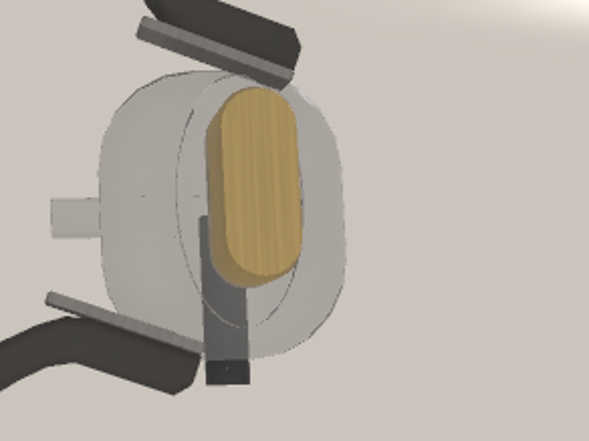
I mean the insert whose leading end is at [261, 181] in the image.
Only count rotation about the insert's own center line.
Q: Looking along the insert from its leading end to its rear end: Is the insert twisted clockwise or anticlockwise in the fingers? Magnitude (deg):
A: 21° anticlockwise
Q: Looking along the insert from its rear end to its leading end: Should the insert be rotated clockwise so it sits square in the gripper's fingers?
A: No
